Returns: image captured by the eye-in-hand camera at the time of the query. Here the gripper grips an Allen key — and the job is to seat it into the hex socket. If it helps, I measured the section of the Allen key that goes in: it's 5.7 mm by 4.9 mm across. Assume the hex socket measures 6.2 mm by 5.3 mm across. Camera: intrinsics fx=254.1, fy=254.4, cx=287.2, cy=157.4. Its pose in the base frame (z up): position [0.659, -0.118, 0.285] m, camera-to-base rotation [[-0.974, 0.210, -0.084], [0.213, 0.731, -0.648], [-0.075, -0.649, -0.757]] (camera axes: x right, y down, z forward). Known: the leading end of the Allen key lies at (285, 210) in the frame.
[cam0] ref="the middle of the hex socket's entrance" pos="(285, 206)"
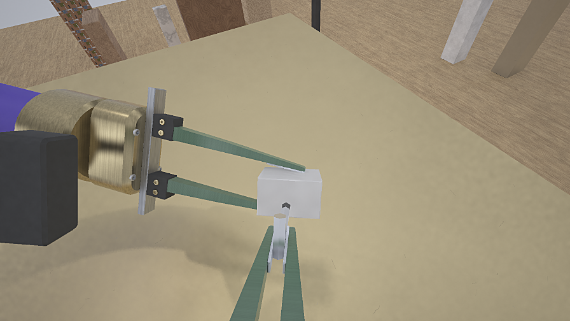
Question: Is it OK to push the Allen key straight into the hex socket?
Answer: Yes. It's lined up and straight, so push it straight in.

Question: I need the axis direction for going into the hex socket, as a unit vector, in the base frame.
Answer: [-0.17, -0.75, -0.63]

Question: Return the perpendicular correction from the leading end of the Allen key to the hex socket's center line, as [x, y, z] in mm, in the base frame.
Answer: [0.0, 0.0, 0.0]

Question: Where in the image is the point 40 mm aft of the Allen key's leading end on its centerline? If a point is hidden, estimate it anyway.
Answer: (279, 244)

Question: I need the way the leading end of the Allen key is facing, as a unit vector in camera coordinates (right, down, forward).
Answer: [0.05, -0.17, 0.98]

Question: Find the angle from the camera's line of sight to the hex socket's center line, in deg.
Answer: 21°

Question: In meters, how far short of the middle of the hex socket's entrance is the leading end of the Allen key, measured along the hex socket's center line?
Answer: 0.0064 m

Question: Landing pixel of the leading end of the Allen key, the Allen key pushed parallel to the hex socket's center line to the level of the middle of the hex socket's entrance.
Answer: (285, 206)

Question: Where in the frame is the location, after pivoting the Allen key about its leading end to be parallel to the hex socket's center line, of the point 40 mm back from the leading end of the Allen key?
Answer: (279, 244)

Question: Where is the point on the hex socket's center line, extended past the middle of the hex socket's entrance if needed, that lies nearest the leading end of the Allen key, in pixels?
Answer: (285, 210)
